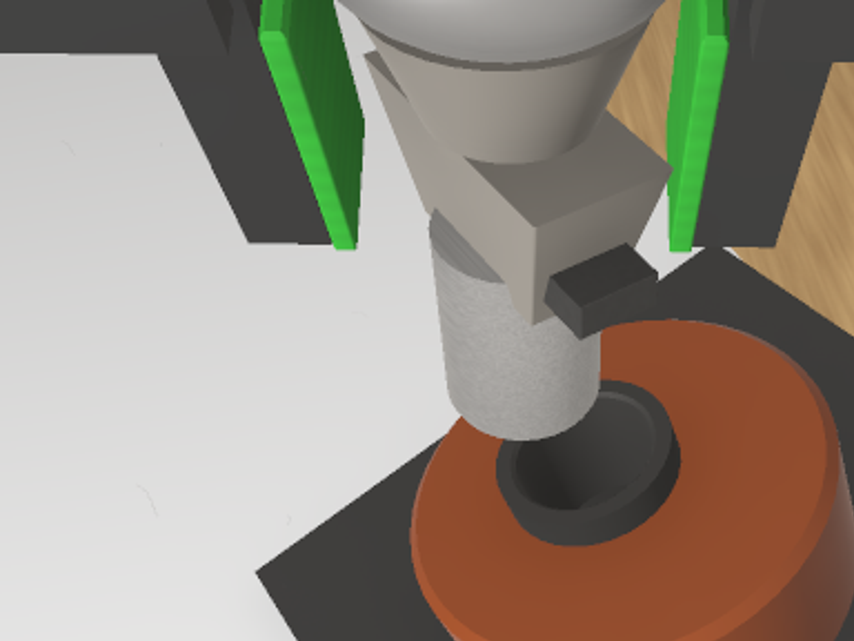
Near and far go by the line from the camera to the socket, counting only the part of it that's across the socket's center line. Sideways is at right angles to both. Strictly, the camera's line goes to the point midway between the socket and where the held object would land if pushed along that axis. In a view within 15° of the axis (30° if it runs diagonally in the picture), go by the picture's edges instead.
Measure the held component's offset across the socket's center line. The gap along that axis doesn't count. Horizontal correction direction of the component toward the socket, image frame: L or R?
R

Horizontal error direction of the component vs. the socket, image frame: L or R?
L

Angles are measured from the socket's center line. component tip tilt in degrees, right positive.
-17

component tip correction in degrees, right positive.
17

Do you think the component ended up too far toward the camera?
Yes
